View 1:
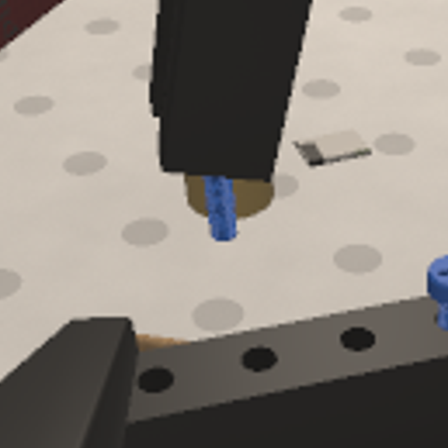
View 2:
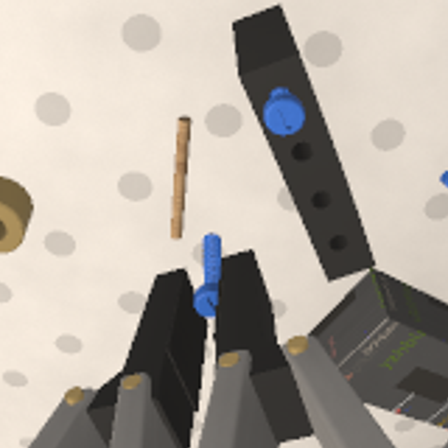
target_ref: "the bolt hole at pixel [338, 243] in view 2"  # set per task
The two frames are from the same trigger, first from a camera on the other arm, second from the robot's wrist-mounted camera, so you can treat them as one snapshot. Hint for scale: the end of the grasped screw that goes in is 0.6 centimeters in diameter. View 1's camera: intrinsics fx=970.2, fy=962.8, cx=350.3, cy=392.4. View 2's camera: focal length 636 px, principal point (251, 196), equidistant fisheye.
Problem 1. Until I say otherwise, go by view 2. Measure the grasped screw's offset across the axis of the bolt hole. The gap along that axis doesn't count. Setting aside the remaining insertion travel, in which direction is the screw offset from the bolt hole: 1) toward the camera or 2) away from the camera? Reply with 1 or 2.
1

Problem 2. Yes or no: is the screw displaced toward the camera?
Yes

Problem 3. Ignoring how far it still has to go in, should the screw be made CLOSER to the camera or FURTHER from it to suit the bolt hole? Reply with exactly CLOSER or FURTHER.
FURTHER

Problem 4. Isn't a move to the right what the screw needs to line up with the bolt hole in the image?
Yes
